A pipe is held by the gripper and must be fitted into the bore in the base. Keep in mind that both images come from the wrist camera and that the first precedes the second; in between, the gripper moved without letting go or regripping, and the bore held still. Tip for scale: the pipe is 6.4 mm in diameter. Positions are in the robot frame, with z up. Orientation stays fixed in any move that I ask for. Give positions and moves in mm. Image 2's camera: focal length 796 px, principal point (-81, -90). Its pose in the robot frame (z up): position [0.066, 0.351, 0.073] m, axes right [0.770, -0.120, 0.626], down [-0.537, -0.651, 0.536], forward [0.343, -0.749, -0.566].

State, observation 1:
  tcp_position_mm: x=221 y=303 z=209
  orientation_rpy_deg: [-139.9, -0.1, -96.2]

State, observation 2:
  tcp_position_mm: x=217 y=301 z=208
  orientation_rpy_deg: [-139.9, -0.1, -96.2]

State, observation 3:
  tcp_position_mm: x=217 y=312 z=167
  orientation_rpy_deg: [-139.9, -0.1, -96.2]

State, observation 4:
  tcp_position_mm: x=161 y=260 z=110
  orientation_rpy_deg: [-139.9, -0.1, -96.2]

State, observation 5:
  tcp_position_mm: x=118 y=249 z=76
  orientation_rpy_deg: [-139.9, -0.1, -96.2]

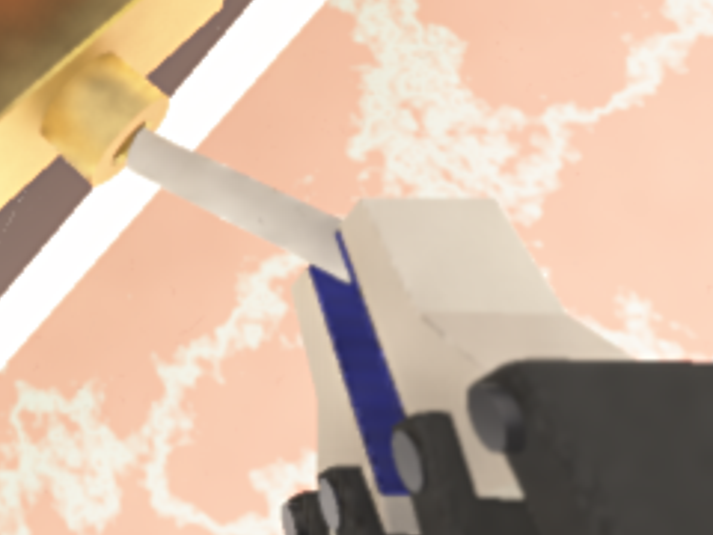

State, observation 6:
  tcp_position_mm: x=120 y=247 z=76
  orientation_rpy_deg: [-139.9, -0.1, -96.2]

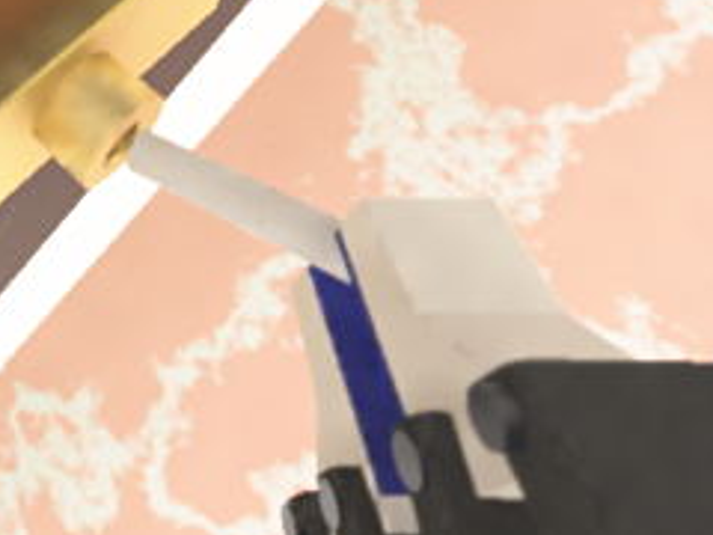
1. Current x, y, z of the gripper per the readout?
x=120 y=247 z=76
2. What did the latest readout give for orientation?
[-139.9, -0.1, -96.2]
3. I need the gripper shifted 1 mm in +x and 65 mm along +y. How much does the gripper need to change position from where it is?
x=1 y=65 z=0
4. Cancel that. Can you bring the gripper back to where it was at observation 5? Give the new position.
x=118 y=249 z=76
